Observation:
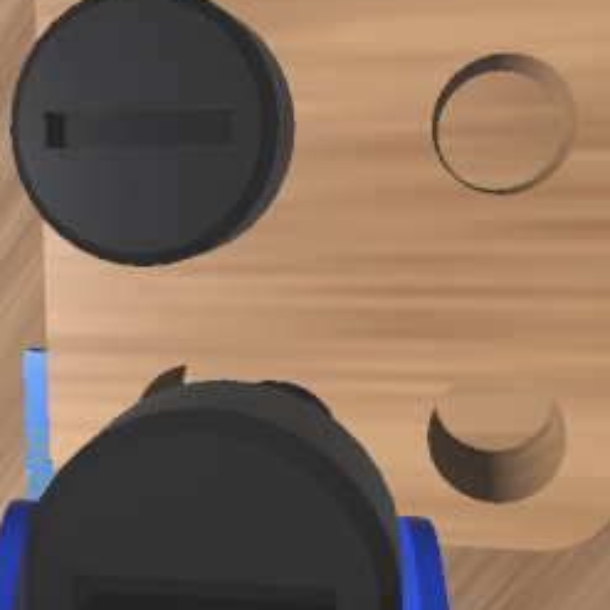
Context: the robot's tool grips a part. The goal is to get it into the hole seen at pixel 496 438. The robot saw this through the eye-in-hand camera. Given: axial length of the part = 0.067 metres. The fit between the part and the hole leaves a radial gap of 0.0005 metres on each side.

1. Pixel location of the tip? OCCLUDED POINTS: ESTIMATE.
(276, 442)
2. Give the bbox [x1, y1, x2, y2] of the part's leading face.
[218, 384, 336, 500]
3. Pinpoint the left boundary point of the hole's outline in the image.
(427, 434)
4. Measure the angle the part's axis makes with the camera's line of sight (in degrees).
15
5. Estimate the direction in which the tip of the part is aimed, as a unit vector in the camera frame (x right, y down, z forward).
[0.21, -0.15, 0.97]
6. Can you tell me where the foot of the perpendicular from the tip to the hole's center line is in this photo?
(498, 459)
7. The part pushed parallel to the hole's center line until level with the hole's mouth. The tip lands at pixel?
(289, 423)
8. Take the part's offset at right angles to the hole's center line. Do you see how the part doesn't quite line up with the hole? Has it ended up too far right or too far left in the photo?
It's ended up too far left.
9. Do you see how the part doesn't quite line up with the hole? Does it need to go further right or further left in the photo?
It needs to go further right.
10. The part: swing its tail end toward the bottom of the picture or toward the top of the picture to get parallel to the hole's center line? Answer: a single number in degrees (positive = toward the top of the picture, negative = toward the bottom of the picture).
0
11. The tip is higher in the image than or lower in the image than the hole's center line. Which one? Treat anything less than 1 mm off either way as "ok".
ok
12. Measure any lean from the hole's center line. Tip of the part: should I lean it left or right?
Right.
